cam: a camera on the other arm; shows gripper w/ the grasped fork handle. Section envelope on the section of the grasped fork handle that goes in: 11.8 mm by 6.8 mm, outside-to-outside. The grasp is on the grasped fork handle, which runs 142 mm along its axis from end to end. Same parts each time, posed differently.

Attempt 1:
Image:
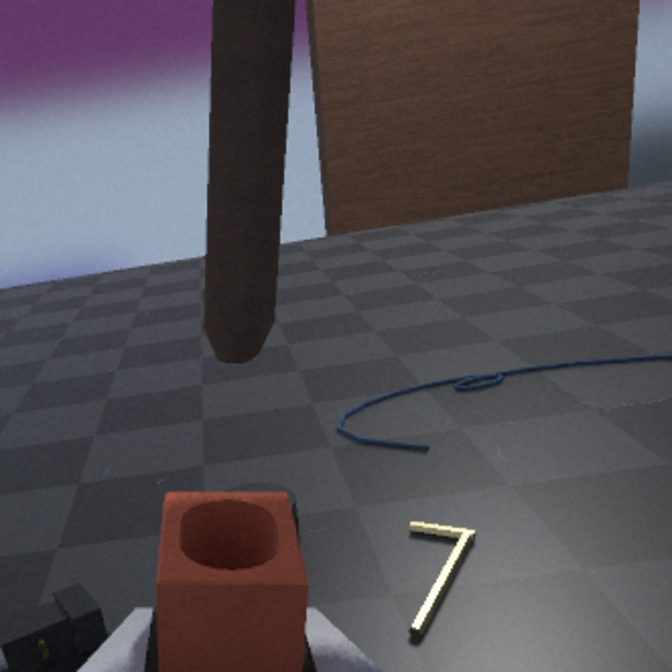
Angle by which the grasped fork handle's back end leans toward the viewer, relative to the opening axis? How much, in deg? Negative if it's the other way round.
-1
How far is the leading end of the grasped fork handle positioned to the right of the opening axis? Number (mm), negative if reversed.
0.7
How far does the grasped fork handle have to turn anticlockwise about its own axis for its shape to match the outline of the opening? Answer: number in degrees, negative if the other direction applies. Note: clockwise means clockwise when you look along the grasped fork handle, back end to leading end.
25
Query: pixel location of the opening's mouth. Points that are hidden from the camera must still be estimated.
(229, 532)

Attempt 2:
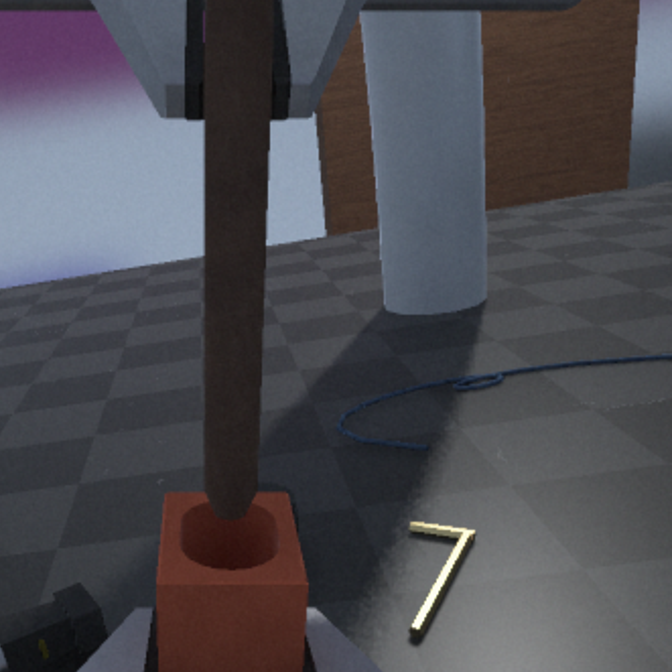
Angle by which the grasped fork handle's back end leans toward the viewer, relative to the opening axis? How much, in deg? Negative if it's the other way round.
0
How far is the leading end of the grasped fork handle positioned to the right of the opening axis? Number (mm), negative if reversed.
0.0
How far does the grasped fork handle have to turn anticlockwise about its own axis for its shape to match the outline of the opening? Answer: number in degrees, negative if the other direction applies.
0
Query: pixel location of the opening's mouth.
(229, 532)

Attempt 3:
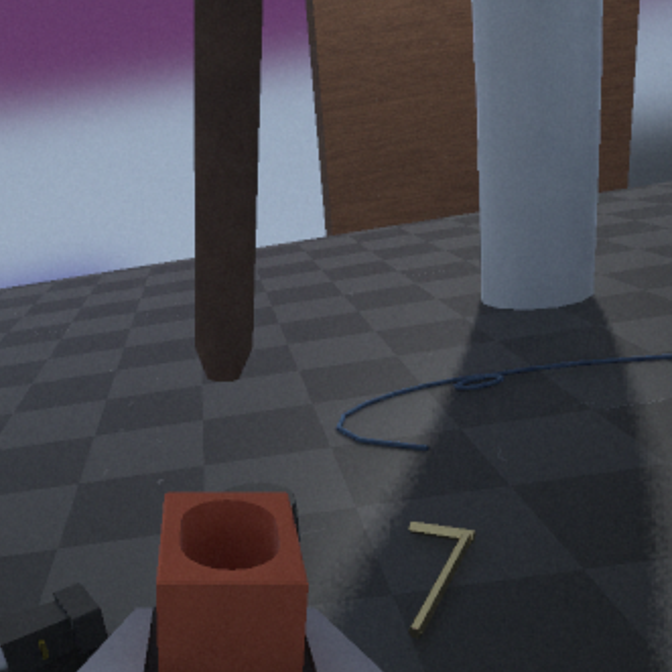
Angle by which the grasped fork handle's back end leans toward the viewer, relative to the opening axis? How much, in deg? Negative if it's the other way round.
0
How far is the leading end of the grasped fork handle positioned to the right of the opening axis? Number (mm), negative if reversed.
-1.1
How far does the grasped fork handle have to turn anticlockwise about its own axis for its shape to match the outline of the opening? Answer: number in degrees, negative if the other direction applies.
0
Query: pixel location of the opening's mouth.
(229, 532)

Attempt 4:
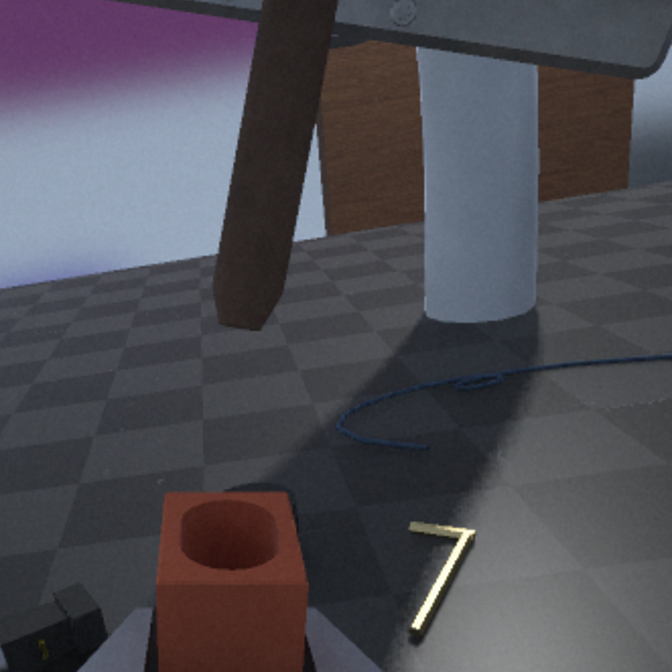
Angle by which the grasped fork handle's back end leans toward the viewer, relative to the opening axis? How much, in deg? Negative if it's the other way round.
-18
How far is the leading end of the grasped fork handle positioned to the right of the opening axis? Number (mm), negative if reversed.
0.8
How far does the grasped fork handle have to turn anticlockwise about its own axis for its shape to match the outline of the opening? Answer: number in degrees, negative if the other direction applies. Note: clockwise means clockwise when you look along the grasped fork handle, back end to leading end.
-7
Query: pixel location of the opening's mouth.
(229, 532)

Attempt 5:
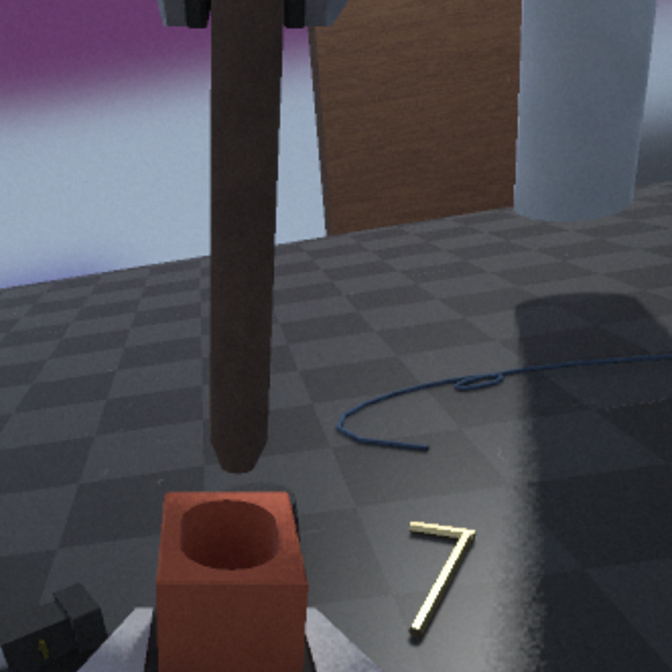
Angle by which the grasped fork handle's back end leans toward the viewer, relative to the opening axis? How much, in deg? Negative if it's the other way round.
0
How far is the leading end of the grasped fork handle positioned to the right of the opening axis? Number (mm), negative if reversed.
0.8
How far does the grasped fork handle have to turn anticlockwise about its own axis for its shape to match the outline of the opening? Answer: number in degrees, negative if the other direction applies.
0
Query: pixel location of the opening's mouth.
(229, 532)

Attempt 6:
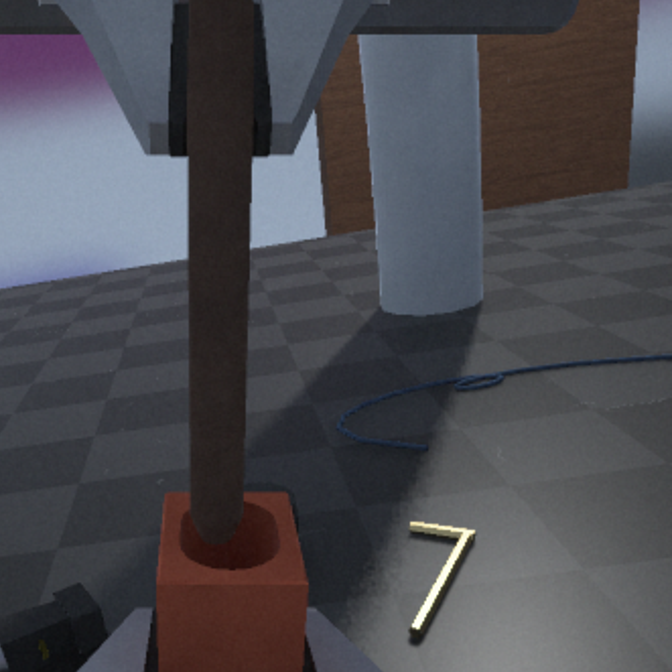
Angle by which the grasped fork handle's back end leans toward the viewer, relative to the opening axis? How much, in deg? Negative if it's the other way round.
0
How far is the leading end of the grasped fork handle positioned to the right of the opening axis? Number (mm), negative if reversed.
-1.7
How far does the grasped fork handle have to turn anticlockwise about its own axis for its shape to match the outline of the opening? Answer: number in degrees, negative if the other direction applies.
0
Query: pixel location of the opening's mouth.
(229, 532)

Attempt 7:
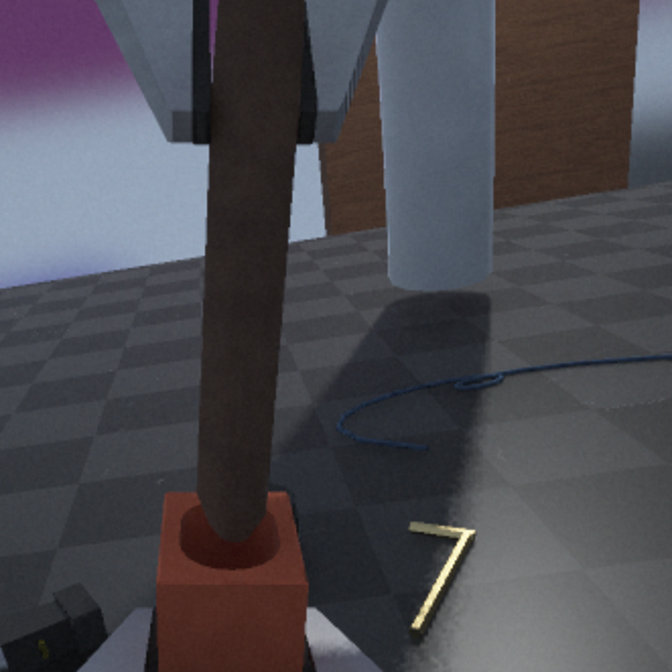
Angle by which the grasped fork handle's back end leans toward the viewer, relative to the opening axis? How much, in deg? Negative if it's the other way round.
0
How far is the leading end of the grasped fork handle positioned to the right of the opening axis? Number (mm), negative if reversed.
0.0
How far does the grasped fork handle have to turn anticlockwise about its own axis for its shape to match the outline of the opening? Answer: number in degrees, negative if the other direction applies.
-24
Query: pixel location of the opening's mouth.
(229, 532)

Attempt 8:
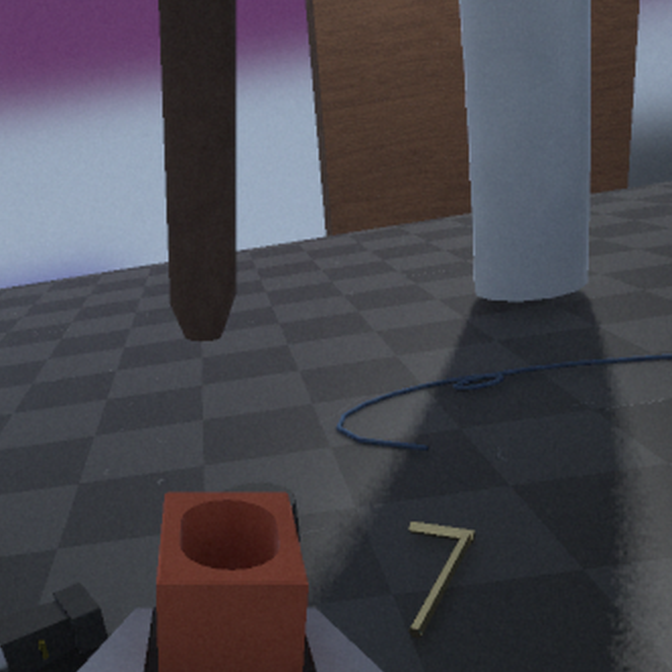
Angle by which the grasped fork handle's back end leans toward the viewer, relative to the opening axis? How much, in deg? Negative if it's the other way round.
0
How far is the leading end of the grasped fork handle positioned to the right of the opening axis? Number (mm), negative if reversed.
-3.2
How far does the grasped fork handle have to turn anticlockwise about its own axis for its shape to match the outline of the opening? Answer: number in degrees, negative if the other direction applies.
7
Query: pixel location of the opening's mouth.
(229, 532)
